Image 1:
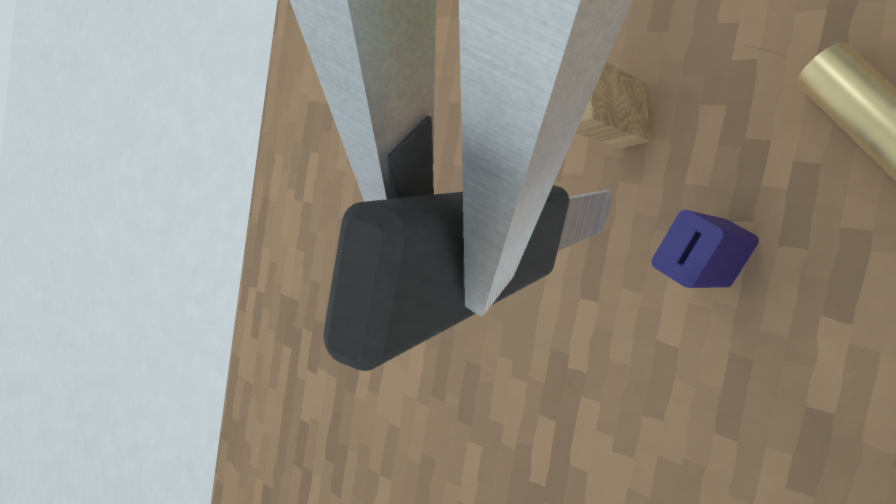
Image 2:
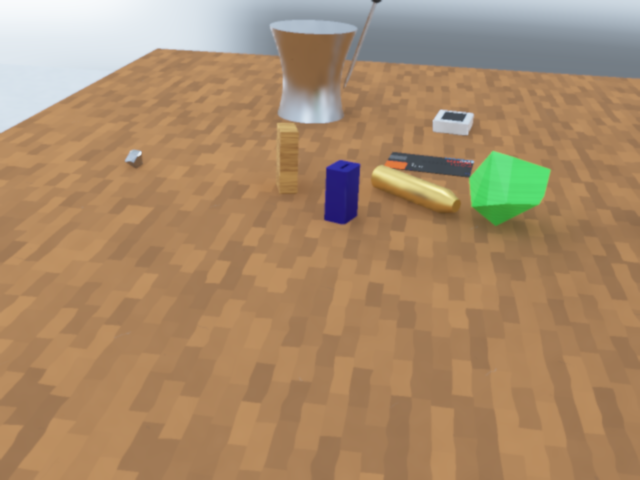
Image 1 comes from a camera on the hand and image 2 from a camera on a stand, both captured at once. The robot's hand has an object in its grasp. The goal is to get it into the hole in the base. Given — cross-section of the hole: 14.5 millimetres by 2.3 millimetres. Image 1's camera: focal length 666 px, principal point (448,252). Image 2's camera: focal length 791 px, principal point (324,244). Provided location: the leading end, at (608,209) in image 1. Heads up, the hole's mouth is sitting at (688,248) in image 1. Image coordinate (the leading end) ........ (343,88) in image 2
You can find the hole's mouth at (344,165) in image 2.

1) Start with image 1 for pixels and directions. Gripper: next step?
Tilt the object's rear end 6.5 deg toward the top of the picture and 17.3 deg further from the camera, pivoting on its leading end. Roll it 14.4 deg clockwise, as seen from its rear end. Move the object 9.5 mm toward the bottom of the picture and 4.9 mm nearer to the camera. Then push it straight in.
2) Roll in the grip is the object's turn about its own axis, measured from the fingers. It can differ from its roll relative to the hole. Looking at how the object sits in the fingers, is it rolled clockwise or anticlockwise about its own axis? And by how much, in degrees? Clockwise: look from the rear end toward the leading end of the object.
anticlockwise, 14.4 deg
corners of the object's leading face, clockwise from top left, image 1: (609,202), (611,203), (608,215), (606,215)
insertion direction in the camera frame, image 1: [0.66, 0.04, 0.75]
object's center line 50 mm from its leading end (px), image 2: (365,29)
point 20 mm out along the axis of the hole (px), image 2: (346,142)
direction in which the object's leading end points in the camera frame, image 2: [-0.32, 0.80, 0.52]
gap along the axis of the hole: 61.6 mm
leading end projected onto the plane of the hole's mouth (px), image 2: (340,161)
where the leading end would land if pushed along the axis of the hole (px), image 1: (681,222)
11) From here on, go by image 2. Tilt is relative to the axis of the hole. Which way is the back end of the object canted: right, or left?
It's canted right.
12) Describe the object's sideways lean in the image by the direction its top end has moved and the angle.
Right, 16.6°
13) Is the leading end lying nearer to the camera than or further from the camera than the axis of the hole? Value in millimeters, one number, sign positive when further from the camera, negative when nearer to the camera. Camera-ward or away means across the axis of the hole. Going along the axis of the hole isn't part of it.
+9.9
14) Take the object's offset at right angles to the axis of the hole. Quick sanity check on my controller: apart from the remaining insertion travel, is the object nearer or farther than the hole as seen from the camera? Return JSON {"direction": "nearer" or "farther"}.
{"direction": "farther"}
